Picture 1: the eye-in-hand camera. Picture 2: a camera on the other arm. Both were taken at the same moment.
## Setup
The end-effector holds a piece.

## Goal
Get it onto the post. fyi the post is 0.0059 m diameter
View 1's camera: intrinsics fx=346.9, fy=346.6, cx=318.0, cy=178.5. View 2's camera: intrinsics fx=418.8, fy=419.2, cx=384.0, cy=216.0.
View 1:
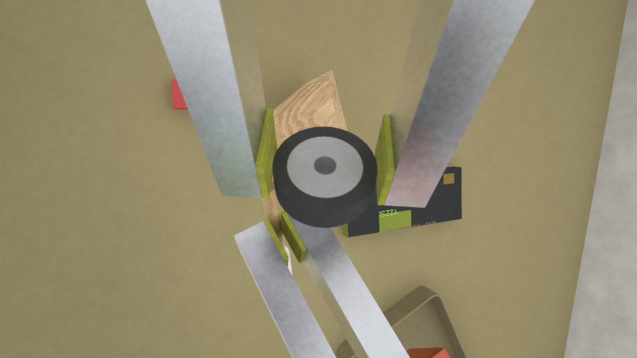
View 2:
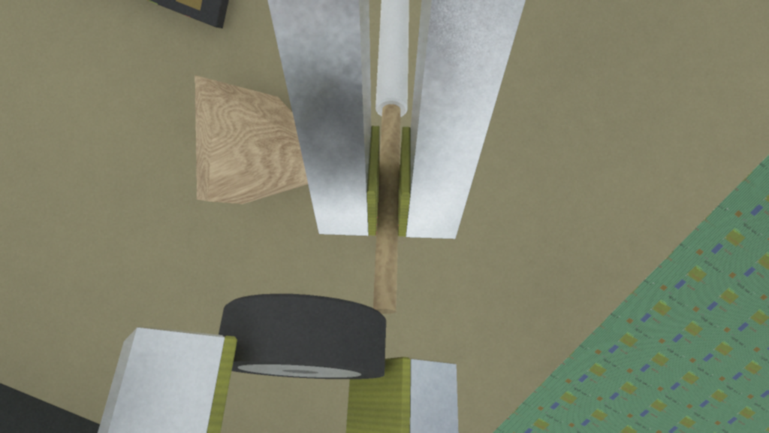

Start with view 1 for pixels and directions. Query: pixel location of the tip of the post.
[267, 185]
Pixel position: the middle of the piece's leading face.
[323, 185]
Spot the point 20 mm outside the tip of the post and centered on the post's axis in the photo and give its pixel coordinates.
[260, 152]
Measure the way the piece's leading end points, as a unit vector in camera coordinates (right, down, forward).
[-0.03, 0.56, 0.83]
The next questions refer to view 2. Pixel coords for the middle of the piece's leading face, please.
[307, 313]
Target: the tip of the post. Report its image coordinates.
[384, 311]
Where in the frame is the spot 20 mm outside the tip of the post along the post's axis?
[381, 397]
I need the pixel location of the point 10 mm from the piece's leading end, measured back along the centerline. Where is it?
[301, 361]
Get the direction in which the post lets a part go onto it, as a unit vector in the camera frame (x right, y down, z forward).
[0.03, -0.91, 0.42]
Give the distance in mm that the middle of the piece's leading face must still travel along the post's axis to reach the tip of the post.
3.7 mm
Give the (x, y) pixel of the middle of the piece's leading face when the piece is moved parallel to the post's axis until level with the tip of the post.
[309, 297]
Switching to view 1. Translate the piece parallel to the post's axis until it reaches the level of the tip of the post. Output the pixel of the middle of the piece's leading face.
[323, 190]
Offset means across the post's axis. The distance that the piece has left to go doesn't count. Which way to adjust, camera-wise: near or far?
Far.
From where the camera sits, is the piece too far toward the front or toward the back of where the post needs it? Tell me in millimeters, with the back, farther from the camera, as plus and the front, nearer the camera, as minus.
-3.9 mm
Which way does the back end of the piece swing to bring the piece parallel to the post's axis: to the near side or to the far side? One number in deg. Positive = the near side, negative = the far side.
-1
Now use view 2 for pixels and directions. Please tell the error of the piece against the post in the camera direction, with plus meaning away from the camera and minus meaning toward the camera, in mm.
-10.9 mm
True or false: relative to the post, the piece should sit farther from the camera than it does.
True
